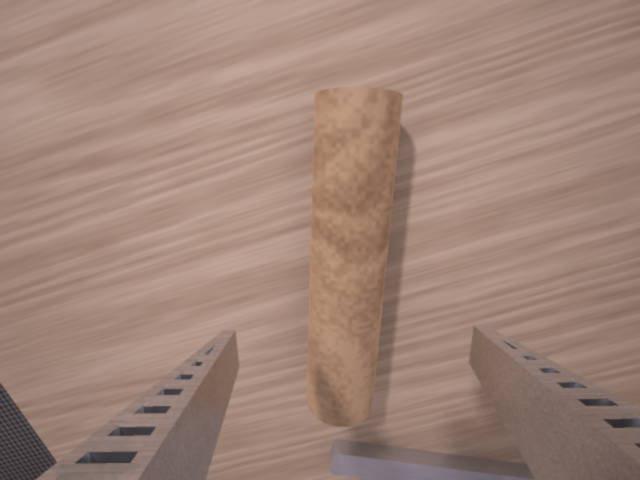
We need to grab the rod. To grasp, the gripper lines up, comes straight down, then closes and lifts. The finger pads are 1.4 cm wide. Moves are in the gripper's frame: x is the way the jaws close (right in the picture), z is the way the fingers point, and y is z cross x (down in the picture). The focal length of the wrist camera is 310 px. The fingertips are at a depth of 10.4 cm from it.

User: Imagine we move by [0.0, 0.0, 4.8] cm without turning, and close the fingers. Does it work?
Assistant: No
